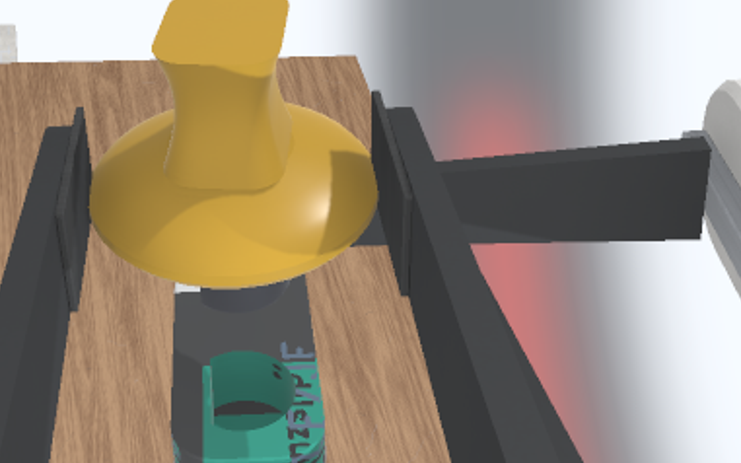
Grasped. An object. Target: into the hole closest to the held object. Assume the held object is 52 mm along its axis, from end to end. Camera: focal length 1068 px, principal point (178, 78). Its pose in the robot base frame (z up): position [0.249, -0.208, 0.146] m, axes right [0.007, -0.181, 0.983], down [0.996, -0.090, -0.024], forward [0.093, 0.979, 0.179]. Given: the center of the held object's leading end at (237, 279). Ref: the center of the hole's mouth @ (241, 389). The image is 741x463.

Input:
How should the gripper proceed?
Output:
Twist the object 9° counterclockwise, as seen from its tail end. Shift the object 0.5 mm left and 8.2 mm toward the camera. Then push it straight in.
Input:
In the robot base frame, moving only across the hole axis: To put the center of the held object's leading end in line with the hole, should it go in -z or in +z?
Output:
-z
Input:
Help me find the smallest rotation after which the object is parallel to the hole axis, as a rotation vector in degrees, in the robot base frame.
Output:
[0, 0, 0]
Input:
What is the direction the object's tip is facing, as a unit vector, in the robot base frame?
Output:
[0.91, 0.38, 0.14]
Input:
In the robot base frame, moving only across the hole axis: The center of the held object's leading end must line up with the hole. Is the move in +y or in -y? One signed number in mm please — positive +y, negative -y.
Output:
-7.2
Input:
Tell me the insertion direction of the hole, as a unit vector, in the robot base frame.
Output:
[0.91, 0.38, 0.14]
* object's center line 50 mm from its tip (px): (222, 34)
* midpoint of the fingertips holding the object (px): (229, 144)
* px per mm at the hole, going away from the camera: 4.0
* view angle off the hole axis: 44°
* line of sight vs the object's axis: 50°
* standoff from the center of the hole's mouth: 19.0 mm
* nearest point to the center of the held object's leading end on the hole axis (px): (236, 309)
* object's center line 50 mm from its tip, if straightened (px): (222, 34)
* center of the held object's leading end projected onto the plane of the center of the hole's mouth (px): (242, 357)
